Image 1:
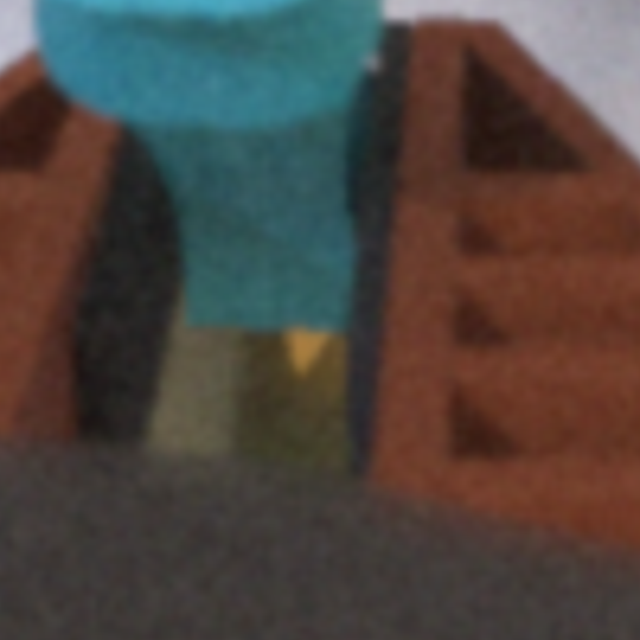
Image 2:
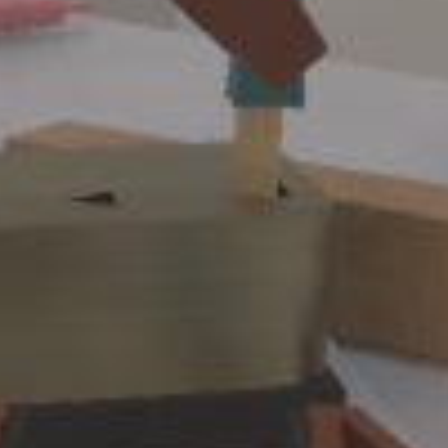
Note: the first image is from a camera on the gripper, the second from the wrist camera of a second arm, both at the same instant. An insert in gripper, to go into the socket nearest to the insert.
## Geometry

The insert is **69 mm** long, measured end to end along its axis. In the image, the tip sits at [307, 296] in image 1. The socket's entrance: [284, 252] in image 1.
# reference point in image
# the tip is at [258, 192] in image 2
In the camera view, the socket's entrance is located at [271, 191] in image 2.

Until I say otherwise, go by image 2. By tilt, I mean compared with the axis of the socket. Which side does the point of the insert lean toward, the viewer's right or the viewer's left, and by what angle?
The viewer's left, 2°

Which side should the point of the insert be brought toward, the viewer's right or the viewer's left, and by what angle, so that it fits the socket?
The viewer's right, 2°

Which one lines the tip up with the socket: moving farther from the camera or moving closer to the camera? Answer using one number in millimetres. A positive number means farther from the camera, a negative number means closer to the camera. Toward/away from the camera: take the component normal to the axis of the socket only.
2

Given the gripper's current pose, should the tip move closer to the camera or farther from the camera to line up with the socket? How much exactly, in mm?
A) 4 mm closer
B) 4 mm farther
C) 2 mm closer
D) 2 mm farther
D

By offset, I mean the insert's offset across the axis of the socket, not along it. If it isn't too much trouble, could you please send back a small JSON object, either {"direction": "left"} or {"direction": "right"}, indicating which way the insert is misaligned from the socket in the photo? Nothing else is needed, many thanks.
{"direction": "left"}

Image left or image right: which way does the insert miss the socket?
Image left
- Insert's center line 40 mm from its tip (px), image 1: [254, 39]
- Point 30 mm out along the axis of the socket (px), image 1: [257, 96]
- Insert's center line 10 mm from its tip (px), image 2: [262, 127]
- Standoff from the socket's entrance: 0 mm
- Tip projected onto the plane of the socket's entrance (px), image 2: [258, 194]
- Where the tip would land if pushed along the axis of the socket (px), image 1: [308, 297]

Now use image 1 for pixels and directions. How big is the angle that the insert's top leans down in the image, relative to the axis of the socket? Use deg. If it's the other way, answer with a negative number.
-3

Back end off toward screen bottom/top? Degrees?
Toward screen top, 3°
